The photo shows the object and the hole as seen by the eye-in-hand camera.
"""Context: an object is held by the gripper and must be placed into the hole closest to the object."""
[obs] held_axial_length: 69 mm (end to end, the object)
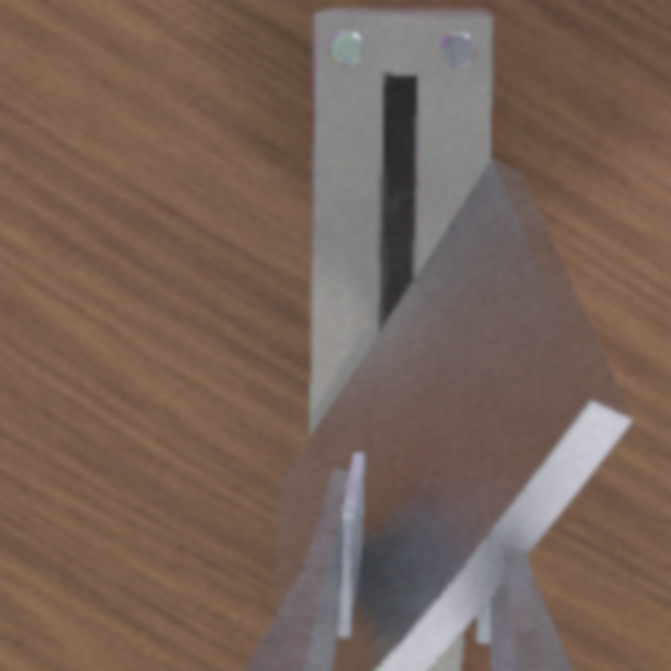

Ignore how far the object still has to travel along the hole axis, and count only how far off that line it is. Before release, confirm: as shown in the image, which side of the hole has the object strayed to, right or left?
Right
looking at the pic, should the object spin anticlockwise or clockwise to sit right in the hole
anticlockwise
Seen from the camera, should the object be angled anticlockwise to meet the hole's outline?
Yes
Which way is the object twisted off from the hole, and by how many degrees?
Clockwise, 29°
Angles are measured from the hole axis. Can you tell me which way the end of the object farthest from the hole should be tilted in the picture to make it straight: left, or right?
Left
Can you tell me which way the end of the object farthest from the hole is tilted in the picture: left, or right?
Right
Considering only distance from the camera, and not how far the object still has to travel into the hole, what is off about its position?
It is too far from the camera
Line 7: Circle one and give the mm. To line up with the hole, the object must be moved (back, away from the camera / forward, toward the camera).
Forward, toward the camera, 7 mm
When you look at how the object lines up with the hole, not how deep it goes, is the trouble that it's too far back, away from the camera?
Yes
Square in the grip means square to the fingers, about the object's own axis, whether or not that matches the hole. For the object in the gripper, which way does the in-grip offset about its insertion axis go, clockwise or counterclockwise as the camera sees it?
clockwise
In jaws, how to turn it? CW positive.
-30°
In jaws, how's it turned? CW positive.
+30°
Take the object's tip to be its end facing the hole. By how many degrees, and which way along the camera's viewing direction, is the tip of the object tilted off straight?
11° toward the camera
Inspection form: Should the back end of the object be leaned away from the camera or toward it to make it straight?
The back end should be leaned 11° toward the camera.
